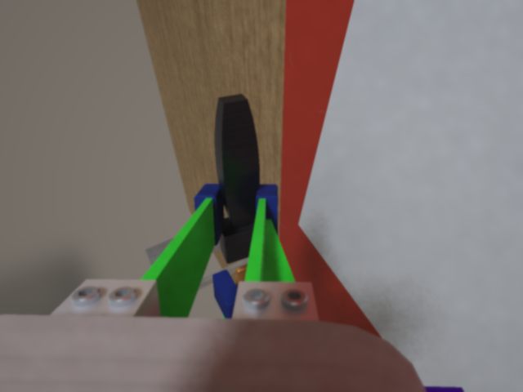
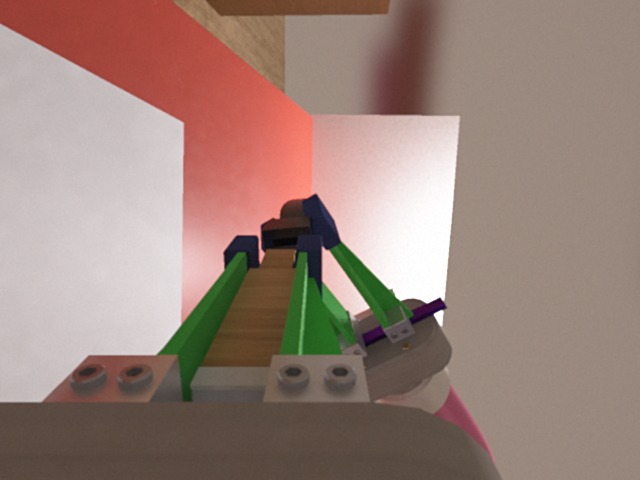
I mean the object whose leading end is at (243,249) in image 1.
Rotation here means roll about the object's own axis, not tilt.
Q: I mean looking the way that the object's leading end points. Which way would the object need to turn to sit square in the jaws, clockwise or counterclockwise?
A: Clockwise
